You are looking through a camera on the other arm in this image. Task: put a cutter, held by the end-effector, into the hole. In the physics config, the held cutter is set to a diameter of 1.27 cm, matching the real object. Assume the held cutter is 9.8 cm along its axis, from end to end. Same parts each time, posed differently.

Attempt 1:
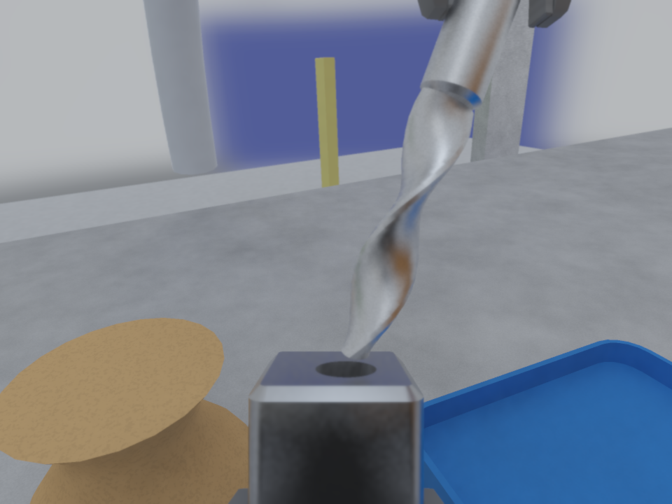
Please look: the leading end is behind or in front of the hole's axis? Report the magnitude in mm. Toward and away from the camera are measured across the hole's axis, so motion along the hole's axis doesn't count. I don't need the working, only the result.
2.2 mm in front
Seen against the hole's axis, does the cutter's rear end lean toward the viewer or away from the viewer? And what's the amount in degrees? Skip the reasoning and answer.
3° toward
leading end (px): (355, 351)

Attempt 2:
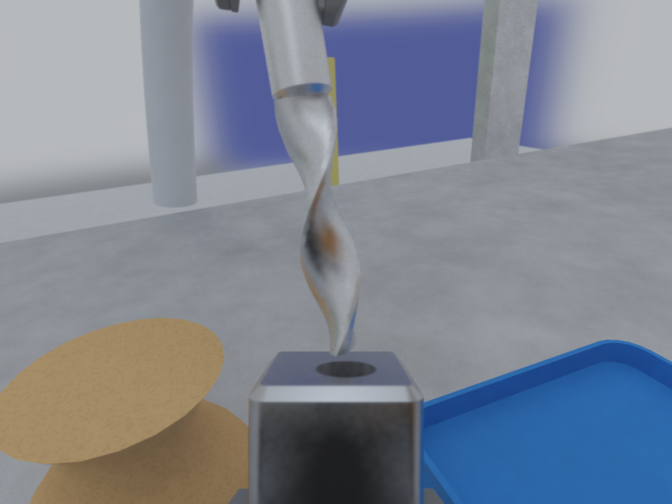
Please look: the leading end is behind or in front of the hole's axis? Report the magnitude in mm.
4.5 mm behind
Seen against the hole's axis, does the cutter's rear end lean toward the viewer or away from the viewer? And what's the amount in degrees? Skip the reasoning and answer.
6° toward
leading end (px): (343, 345)

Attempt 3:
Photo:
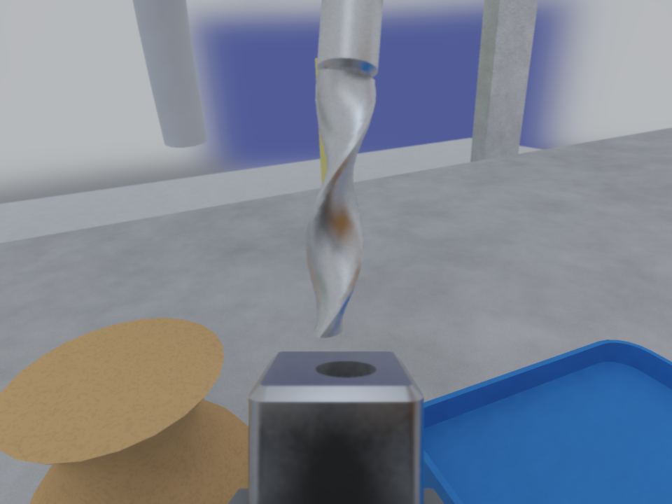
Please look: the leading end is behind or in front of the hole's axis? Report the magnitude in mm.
1.6 mm behind
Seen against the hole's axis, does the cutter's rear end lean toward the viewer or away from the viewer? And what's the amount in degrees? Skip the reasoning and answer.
4° toward
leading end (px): (328, 330)

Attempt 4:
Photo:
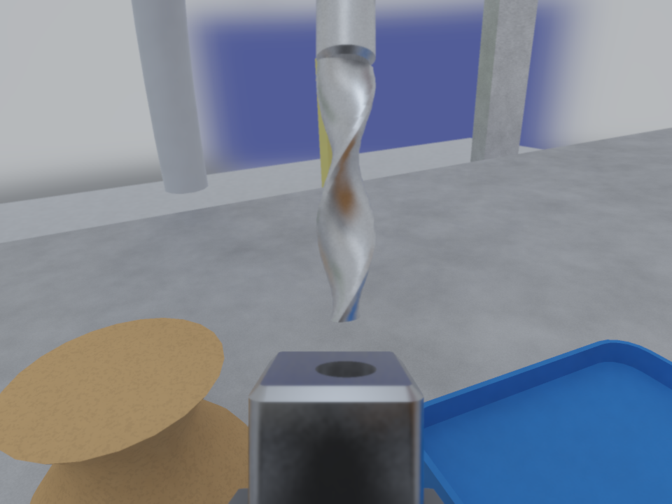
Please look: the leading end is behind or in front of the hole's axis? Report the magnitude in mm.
0.0 mm
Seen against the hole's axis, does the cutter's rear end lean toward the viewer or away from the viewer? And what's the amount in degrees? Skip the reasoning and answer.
0°
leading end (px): (345, 317)

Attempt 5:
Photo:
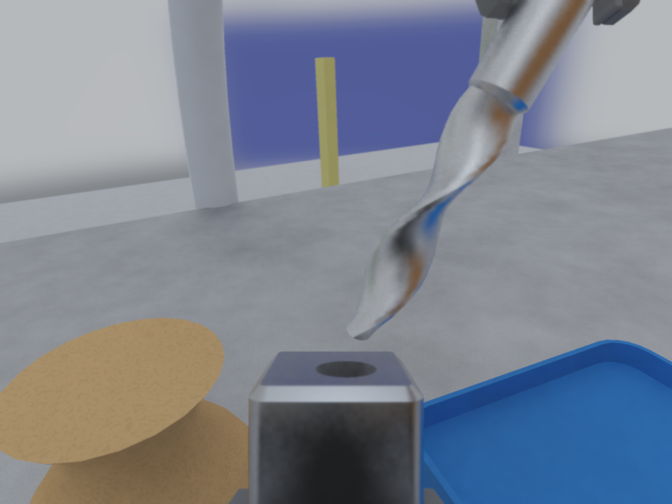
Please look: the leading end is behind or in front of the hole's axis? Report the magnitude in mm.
3.5 mm behind
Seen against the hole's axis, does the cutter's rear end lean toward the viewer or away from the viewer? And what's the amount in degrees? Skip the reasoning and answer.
13° toward
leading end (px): (359, 330)

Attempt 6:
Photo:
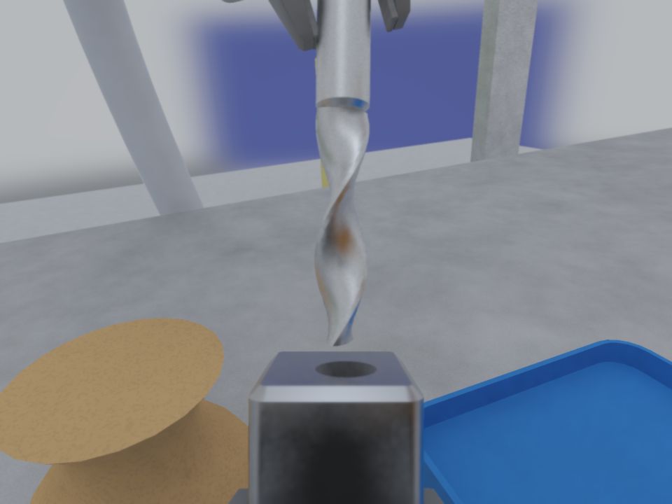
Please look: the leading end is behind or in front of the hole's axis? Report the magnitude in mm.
10.3 mm behind
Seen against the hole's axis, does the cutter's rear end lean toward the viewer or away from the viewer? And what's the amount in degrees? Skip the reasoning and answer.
1° toward
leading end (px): (339, 340)

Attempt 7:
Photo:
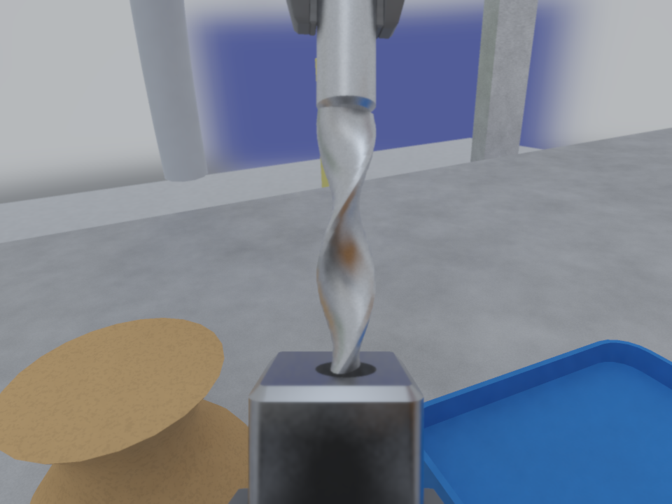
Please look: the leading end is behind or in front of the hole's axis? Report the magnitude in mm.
0.0 mm
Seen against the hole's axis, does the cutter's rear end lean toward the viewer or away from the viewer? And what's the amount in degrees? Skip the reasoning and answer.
0°
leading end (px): (346, 365)
